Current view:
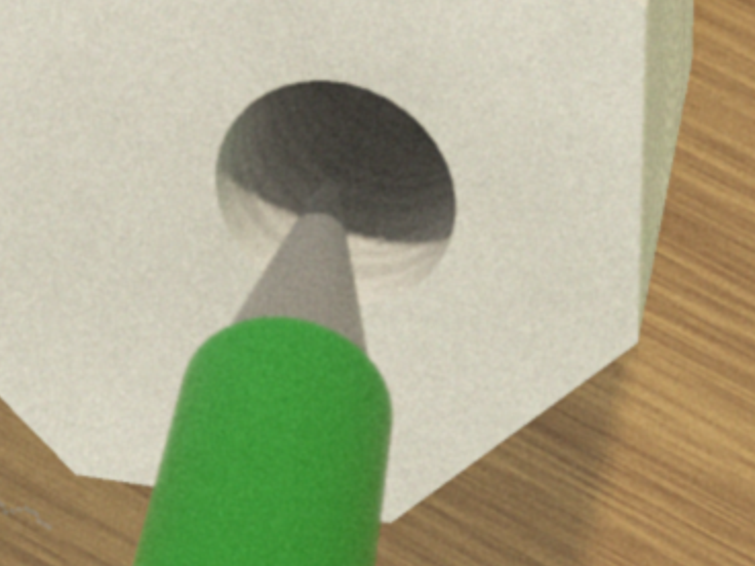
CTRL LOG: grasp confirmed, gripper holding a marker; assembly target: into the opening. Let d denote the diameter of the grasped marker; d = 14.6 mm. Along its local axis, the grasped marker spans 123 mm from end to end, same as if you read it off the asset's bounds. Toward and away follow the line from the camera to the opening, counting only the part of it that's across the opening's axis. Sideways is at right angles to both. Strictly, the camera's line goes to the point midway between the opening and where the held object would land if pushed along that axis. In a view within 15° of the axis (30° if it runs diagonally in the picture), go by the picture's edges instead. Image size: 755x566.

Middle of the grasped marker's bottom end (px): [328, 189]
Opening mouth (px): [333, 193]
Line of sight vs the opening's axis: 29.5 degrees
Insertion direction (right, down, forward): [0.33, -0.28, 0.90]
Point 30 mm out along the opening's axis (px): [235, 387]
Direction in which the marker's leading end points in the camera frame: [0.20, -0.38, 0.90]
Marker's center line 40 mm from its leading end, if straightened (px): [185, 467]
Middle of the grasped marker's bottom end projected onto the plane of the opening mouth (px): [333, 179]
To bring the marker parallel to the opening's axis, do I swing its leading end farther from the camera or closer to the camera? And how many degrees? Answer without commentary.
Farther, 2.4 degrees
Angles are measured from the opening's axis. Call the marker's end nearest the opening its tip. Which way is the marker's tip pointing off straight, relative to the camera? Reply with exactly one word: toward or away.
toward
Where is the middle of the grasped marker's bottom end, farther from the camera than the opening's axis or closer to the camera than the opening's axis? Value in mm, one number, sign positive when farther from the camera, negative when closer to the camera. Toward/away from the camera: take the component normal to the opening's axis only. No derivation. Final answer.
-1.2
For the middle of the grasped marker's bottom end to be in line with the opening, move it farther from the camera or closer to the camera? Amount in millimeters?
Farther, 1.2 mm
